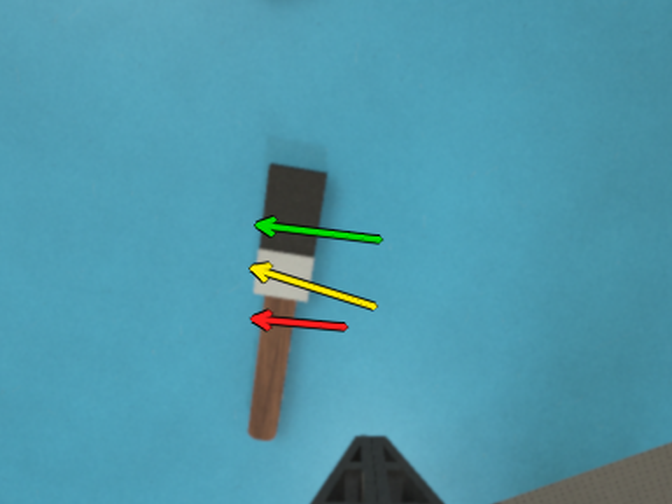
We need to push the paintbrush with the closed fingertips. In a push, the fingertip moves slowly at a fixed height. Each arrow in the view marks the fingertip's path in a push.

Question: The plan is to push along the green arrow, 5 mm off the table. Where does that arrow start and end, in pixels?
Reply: From [378, 239] to [258, 225]

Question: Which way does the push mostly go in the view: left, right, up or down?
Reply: left

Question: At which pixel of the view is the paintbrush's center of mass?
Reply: [280, 300]

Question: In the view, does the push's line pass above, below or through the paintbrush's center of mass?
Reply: Above it

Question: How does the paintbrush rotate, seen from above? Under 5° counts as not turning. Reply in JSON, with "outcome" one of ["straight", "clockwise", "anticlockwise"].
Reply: {"outcome": "anticlockwise"}
